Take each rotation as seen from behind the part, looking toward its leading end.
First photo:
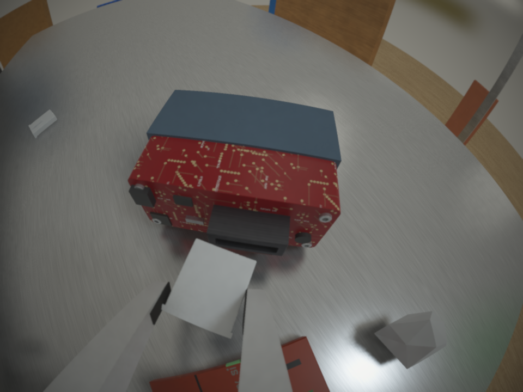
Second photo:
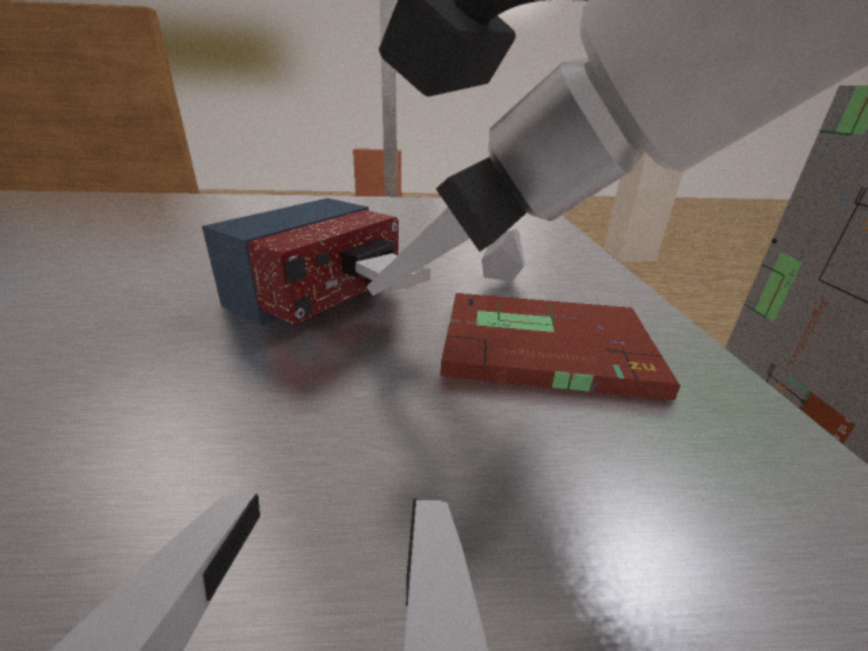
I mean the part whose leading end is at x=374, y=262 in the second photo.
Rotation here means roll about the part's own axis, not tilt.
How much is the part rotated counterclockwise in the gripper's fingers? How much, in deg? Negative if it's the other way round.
-7
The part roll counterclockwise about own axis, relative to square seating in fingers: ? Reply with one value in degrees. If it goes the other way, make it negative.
-7
